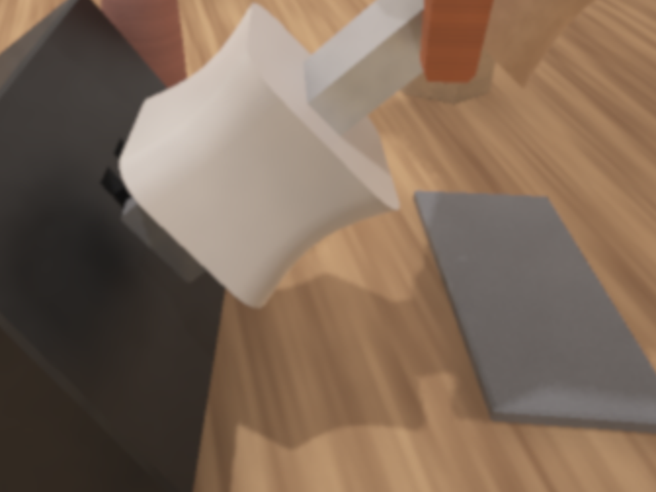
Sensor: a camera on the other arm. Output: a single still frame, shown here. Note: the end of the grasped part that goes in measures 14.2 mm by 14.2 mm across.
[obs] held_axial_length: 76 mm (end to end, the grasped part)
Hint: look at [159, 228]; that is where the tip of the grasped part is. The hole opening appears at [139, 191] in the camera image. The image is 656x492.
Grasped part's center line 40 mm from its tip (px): [368, 57]
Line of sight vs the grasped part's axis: 64.4 deg
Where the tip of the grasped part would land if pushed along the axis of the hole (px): [134, 243]
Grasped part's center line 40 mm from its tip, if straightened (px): [391, 91]
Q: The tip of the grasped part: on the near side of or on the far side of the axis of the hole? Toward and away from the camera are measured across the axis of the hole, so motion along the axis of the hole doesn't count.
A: Near side
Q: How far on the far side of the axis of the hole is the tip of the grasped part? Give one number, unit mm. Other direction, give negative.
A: -10.1
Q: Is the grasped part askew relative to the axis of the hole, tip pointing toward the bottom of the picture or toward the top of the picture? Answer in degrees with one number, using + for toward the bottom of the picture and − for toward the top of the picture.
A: 7.7
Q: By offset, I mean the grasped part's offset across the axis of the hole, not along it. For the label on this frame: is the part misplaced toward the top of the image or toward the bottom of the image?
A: Bottom
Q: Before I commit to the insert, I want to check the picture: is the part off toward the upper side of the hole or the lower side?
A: It's off toward the lower side in the picture.
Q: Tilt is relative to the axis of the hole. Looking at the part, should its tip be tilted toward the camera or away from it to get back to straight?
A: away
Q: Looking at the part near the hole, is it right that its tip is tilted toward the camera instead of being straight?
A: Yes
